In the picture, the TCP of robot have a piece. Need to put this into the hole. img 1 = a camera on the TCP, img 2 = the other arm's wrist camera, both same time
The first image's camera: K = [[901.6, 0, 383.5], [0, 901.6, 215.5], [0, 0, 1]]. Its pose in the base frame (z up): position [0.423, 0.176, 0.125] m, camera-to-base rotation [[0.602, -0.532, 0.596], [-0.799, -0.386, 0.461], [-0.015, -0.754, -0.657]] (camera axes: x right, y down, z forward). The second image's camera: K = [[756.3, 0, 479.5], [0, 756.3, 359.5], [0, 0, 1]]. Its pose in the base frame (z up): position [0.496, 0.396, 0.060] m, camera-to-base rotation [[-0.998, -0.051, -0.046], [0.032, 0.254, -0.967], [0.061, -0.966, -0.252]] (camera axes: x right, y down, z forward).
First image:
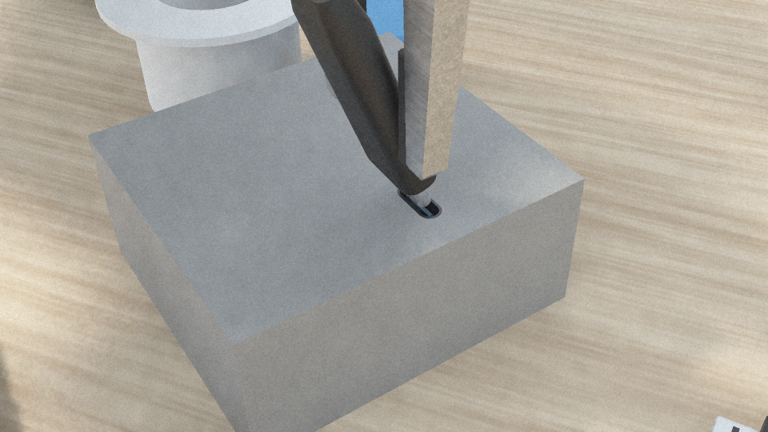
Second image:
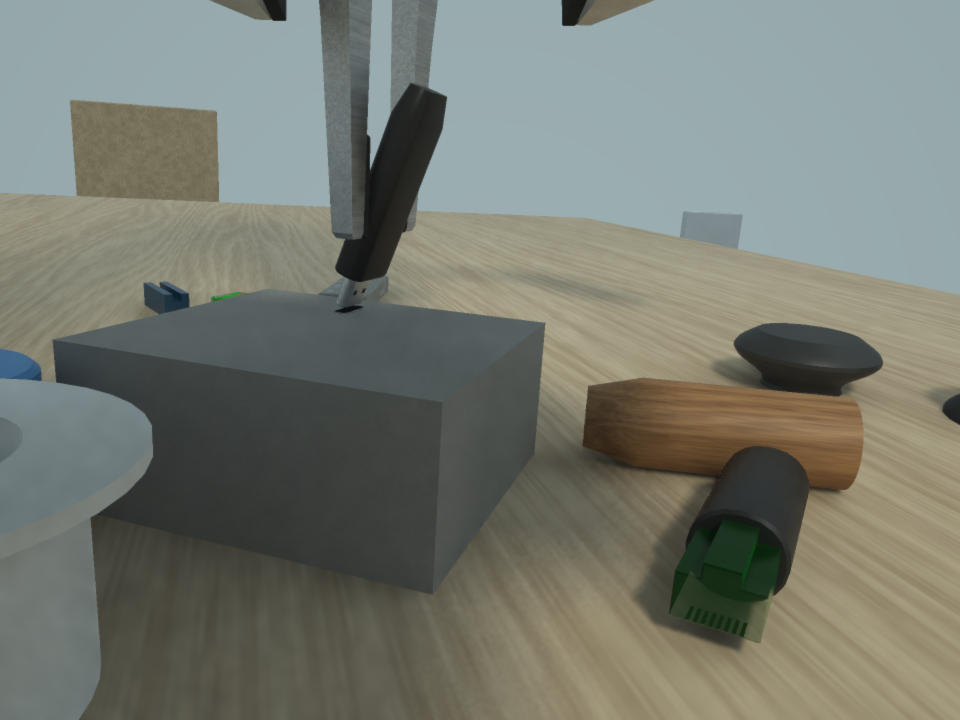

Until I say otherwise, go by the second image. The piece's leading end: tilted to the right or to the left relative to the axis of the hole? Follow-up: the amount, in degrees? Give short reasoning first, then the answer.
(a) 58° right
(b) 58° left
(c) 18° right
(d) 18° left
Leading end at (349, 303)
30 mm back along its center line: (400, 166)
If it were straight, that would be at (351, 153)
The difference has a component of 48.5 px to the right
At about 5.18 px/mm, that's 48.5 / 5.18 = 9.4 mm
Its top leans asin(9.4 / 30) = 18° that way, so its leading end points to the left
Final answer: d
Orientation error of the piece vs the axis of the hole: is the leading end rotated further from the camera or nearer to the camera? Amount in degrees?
Further, 10°
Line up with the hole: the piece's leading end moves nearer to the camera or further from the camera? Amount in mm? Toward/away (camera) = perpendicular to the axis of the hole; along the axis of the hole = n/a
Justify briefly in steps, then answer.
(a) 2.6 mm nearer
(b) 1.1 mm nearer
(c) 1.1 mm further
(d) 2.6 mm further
The second image: leading end at (349, 303), hole at (349, 309)
The first image: leading end at (414, 192), hole at (419, 201)
Let g be the gap along the axis, d the offset away from the second image's camera, and s the offset to the right in the second image
s ≈ -0.1 mm
In the second image it looks 1.2 mm out along the axis: 0.98 g + 0.19 d = 1.2
In the first image it looks -0.9 mm across the axis (right is positive): 0.89 d - 0.46 s = -0.9
Solving: g = 1.4 mm, d = -1.1 mm
Final answer: c
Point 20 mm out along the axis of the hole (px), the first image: (420, 99)
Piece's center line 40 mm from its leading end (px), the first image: (328, 10)
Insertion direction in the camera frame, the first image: [0.02, 0.75, 0.66]
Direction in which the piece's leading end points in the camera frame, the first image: [0.31, 0.58, 0.76]
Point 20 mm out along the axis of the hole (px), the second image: (351, 211)
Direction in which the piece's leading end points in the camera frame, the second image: [-0.39, 0.86, 0.33]
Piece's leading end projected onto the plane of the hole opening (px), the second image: (348, 310)
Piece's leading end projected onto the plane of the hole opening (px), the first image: (414, 198)
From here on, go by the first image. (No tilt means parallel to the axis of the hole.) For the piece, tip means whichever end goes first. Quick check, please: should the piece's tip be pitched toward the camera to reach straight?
Yes
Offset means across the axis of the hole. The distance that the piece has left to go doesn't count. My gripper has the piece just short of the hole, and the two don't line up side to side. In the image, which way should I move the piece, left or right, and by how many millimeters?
Right, 0.9 mm
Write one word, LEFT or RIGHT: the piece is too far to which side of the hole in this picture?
LEFT
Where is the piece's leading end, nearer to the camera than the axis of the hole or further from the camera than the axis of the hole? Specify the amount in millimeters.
Further, 0.6 mm
